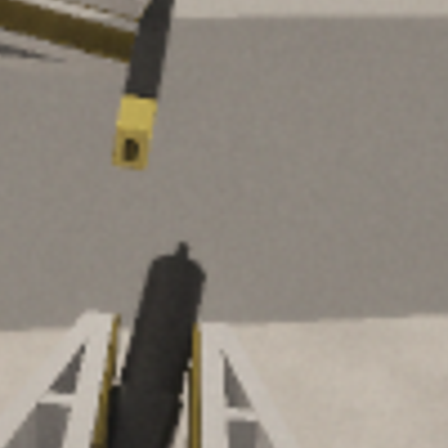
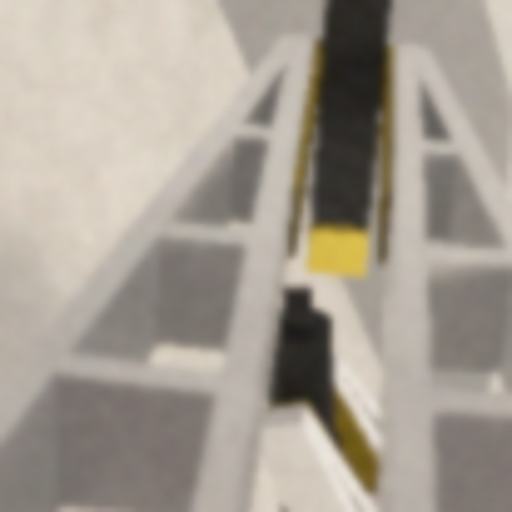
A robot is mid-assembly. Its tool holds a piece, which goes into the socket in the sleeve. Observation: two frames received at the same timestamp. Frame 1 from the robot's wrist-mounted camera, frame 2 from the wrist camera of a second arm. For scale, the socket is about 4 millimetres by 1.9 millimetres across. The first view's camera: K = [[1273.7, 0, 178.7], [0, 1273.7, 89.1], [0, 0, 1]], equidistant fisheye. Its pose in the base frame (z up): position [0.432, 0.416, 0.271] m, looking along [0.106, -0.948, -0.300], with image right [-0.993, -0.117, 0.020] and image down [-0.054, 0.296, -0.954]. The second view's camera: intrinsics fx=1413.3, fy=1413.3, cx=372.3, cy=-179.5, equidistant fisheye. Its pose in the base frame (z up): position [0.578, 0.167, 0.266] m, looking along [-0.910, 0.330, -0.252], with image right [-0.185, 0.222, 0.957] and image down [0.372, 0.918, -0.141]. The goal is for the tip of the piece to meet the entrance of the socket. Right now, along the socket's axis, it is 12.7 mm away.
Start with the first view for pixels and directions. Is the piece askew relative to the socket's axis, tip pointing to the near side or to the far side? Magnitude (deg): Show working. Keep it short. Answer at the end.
If it were straight, the piece would be seen about 43° from end-on
It's seen about 38° from end-on
Its rear end leans 43 - 38 = 5° to the near side, so its tip points to the far side
=> far side, 5°
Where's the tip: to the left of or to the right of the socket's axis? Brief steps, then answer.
Tip at [181, 254], socket at [131, 150]
Gap along the axis ≈ 12.7 mm
Pushed straight in, it lands at [190, 187]
Its miss has a component of 64.0 px right
Scale that way ≈ 7.76 px/mm
Offset = 64.0 / 7.76 = 8.2 mm
=> right
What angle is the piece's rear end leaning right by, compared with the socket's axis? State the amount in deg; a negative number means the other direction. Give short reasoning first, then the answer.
Tip at [181, 254]
30 mm back along its center line: [141, 425]
If it were straight, that would be at [158, 444]
The difference has a component of 19.4 px left
At about 9.55 px/mm, that's 19.4 / 9.55 = 2.0 mm
Its rear end leans asin(2.0 / 30) = 4° that way, so its tip points right
=> -4
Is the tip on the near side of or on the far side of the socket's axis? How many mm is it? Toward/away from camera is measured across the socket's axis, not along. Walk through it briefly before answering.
The first view: tip at [181, 254], socket at [131, 150]
The second view: tip at [297, 289], socket at [336, 264]
Let g be the gap along the axis, d the offset away from the first view's camera, and s the offset to the right in the first view
s ≈ 8.3 mm
In the first view it looks 11.3 mm out along the axis: 0.62 g + 0.78 d - 0.03 s = 11.3
In the second view it looks -4.6 mm across the axis (right is positive): -1.0 d + 0.01 s = -4.6
Solving: g = 12.7 mm, d = 4.7 mm
=> far side, 4.7 mm
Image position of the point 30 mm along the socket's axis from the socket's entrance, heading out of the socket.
[99, 317]
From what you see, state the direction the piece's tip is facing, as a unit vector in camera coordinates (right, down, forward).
[0.14, -0.49, 0.86]
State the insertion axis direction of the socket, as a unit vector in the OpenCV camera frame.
[0.09, -0.58, 0.81]
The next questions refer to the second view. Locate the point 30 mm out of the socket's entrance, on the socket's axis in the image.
[322, 430]
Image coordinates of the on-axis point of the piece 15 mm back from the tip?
[301, 375]
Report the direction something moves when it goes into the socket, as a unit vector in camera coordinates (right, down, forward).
[0.08, -0.90, -0.42]
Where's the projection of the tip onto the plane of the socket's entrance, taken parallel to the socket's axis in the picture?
[301, 214]
